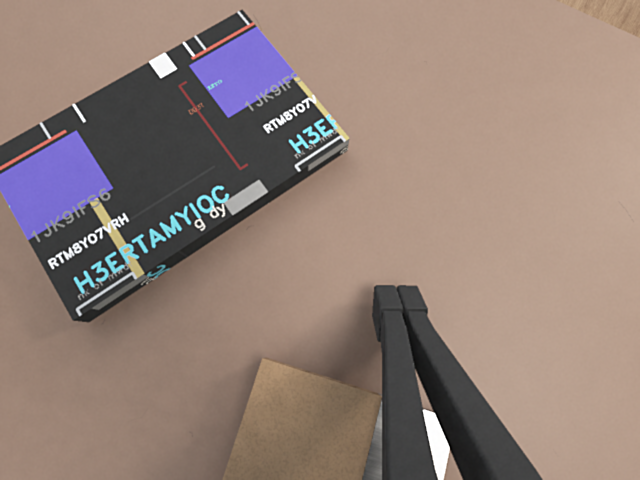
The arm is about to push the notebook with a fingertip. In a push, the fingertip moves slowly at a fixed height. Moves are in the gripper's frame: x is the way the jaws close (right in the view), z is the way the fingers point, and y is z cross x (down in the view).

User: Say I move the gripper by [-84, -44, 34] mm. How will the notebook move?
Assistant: It slides along with almost no turn.

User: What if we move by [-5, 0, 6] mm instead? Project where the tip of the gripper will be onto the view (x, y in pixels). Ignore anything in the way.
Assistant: [378, 293]

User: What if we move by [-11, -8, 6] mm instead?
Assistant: [365, 275]
